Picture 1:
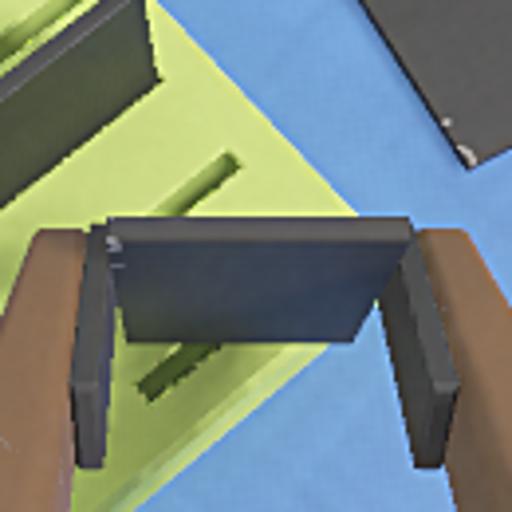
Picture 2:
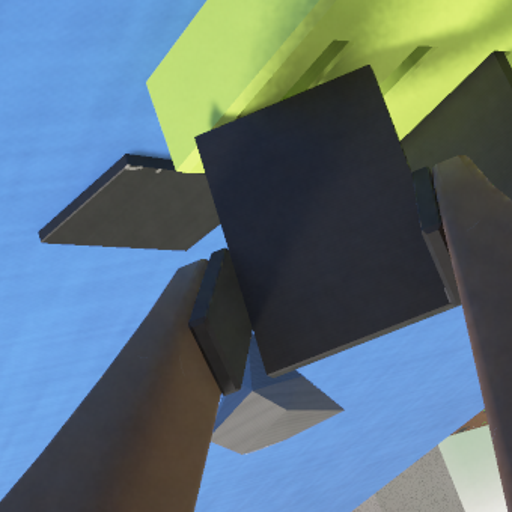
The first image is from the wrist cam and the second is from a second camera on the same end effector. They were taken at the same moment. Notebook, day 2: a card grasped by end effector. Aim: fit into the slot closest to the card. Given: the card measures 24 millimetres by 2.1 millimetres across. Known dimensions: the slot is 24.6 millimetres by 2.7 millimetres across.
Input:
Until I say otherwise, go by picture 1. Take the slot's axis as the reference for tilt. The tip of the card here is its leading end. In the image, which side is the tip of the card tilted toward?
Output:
Left
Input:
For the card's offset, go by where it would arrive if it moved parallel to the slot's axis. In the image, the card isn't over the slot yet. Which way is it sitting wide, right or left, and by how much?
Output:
Right, 0.8 mm
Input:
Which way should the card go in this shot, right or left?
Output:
It should go left.
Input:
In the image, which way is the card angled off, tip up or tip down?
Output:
Tip down
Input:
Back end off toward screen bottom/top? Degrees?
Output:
Toward screen top, 2°
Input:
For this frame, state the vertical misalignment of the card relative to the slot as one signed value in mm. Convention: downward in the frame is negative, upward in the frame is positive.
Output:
-1.9 mm
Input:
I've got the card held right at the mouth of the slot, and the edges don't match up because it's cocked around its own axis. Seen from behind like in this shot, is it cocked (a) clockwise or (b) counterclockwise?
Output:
a
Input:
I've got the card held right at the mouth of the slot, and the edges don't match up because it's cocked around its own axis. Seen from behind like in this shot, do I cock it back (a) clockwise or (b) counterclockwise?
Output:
b
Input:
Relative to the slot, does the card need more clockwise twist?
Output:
No.
